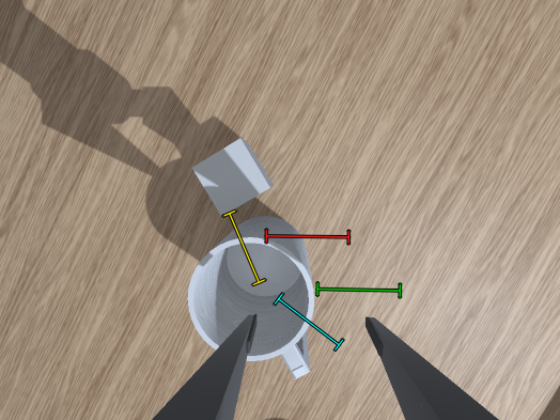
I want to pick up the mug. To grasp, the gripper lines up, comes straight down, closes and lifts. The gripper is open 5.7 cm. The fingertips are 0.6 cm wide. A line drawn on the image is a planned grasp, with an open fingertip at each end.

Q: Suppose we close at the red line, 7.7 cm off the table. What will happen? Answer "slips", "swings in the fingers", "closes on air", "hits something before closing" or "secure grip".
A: hits something before closing
